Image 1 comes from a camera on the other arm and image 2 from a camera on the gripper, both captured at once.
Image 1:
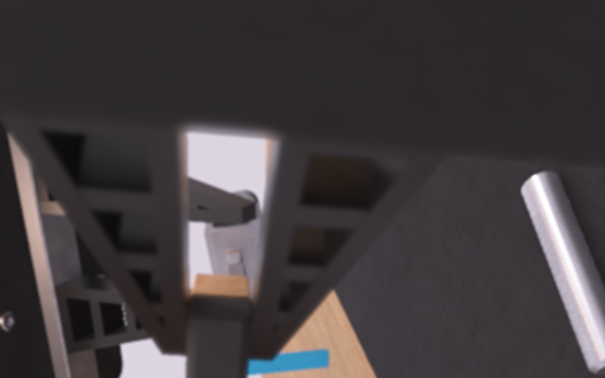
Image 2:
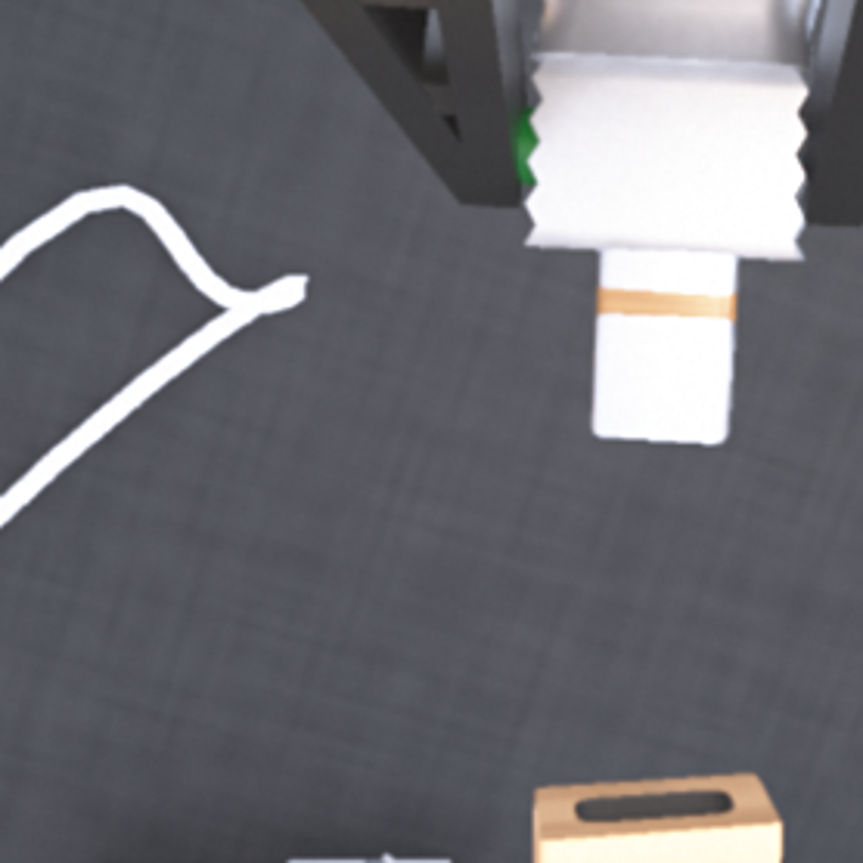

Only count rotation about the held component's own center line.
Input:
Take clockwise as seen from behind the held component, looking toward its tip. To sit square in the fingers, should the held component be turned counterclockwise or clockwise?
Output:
Counterclockwise
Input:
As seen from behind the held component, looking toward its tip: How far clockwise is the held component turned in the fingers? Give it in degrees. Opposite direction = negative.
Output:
+7.8
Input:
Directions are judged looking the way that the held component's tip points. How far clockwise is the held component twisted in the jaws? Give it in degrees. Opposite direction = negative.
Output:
+7.8
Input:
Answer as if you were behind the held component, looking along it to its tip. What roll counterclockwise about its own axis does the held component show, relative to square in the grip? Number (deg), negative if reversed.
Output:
-7.8
